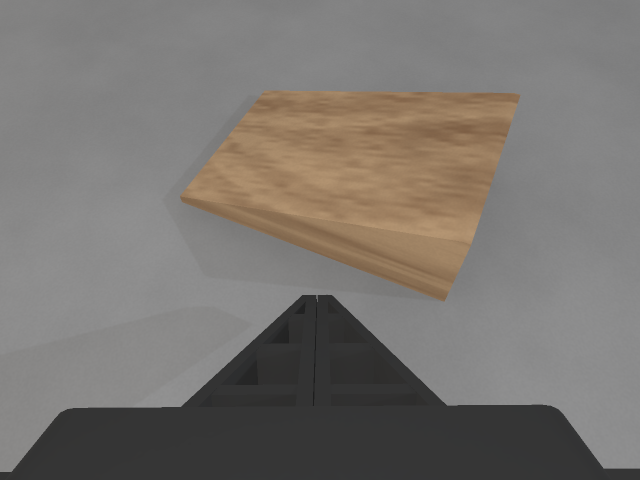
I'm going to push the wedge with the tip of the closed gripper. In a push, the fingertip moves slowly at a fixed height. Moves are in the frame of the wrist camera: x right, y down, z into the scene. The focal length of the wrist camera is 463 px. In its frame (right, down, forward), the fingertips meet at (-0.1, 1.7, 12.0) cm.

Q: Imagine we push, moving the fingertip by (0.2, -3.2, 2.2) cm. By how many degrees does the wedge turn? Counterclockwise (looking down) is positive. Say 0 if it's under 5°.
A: -15

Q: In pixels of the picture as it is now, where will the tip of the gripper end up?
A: (323, 190)

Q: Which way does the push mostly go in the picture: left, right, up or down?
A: up

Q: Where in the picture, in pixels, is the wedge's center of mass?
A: (376, 173)

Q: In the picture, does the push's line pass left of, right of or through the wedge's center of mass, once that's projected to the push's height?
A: Left of it

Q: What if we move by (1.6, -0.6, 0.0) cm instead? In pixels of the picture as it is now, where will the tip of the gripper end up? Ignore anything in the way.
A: (377, 282)

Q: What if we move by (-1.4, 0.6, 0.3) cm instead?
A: (263, 327)
